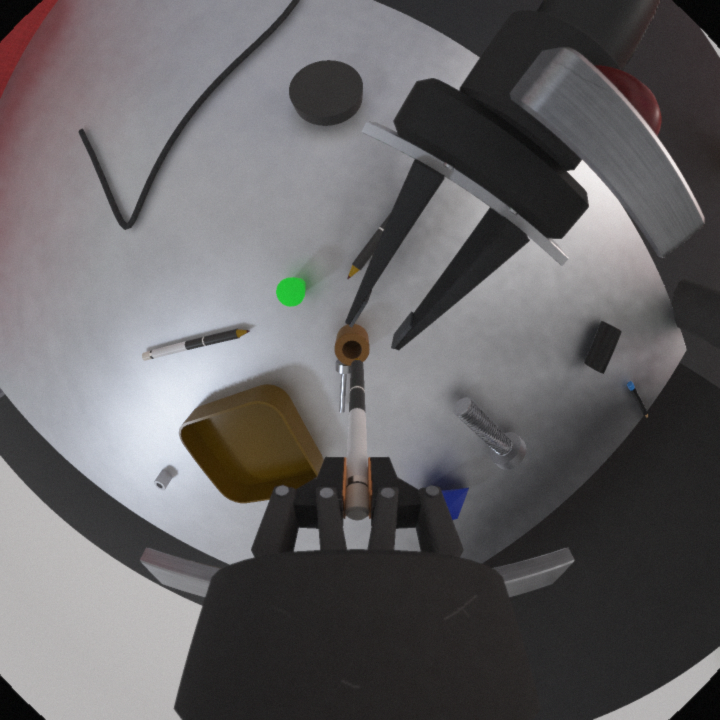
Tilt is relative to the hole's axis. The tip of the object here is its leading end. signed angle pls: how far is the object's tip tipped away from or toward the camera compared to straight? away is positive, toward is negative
-2°

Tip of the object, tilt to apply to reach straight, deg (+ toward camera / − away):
-2°

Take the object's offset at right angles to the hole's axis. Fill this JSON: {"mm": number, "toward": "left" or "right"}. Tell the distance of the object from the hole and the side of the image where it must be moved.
{"mm": 3.9, "toward": "left"}

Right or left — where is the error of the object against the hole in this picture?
Right

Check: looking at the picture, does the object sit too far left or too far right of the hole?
Too far right
